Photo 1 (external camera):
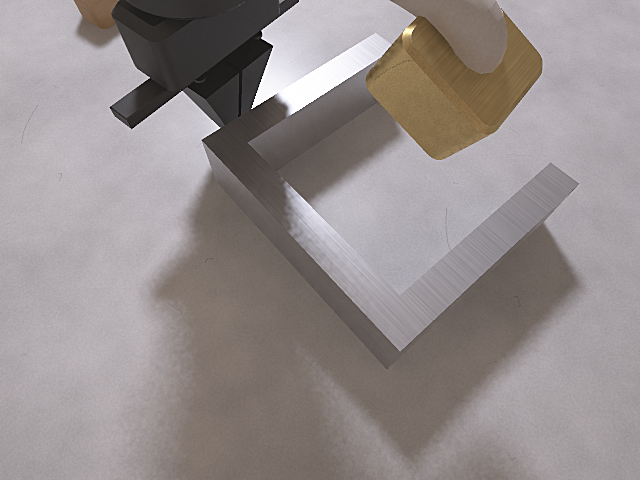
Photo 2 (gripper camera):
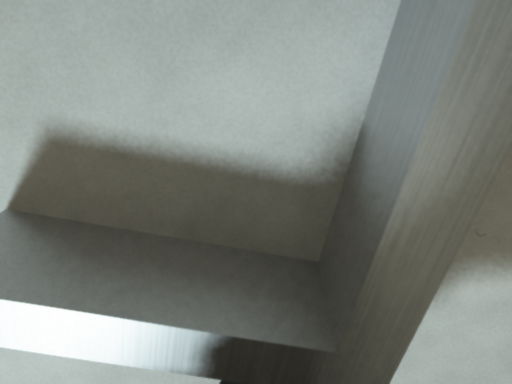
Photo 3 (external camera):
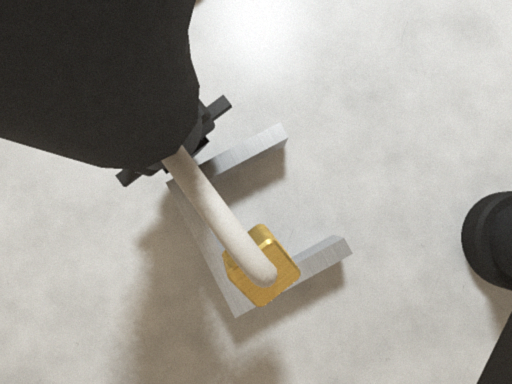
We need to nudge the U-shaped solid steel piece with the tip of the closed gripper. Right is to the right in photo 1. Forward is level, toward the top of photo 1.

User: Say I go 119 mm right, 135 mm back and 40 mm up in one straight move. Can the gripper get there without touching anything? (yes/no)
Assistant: no
